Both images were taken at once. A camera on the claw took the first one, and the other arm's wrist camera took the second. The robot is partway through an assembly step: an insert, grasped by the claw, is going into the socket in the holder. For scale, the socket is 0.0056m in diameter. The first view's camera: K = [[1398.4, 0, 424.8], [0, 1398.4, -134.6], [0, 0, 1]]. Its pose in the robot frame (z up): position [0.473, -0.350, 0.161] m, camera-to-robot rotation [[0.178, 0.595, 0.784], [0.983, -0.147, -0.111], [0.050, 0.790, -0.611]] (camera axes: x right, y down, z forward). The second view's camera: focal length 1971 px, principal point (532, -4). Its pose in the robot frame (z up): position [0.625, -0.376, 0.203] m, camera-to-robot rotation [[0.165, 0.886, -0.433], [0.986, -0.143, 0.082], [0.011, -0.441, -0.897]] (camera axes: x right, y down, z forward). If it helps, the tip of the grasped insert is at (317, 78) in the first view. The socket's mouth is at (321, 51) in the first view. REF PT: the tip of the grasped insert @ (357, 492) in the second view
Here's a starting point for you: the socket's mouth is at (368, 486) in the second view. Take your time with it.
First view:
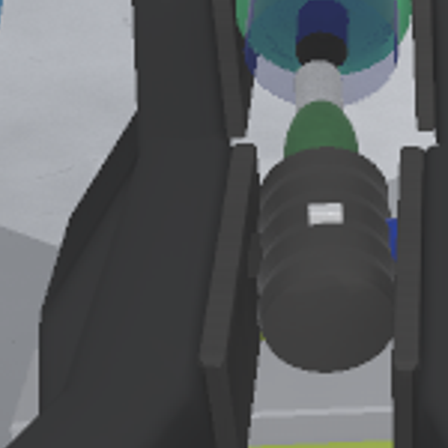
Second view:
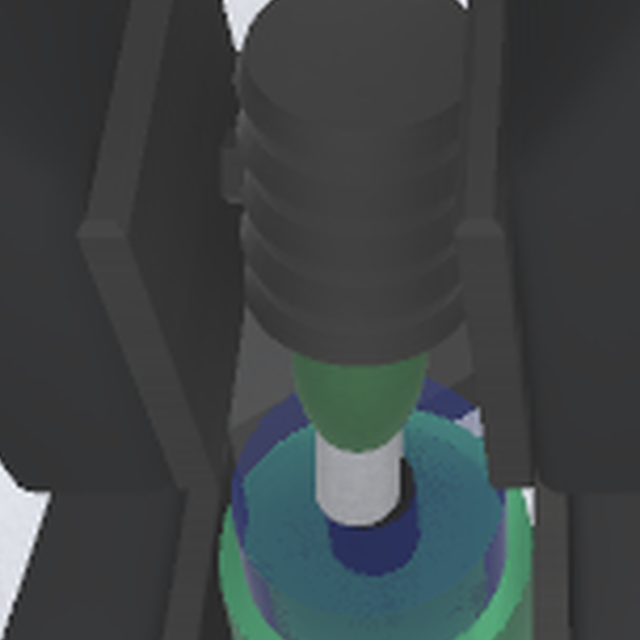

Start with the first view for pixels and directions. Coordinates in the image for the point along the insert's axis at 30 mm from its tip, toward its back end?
(328, 288)

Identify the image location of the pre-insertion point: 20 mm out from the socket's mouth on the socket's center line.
(314, 195)

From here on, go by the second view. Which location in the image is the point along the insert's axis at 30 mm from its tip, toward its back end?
(363, 111)

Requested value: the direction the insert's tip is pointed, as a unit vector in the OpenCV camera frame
[-0.07, 0.77, 0.64]

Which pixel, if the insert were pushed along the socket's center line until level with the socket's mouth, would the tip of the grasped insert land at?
(360, 512)

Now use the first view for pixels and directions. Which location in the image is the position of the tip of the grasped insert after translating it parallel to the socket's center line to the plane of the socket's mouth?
(318, 63)

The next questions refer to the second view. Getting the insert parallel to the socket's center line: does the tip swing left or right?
Right

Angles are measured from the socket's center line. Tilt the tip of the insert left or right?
Right

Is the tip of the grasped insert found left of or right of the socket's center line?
Left

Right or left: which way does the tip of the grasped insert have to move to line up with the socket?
Right

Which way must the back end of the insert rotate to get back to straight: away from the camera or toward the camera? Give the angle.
Toward the camera, 5°

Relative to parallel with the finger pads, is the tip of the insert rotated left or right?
Left

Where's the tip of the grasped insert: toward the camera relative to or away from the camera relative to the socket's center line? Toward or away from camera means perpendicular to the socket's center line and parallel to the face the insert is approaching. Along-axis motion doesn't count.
Toward

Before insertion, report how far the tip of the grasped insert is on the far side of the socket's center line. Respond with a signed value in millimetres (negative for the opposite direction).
-1.6

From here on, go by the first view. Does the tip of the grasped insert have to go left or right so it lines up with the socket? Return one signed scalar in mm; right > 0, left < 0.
+0.2
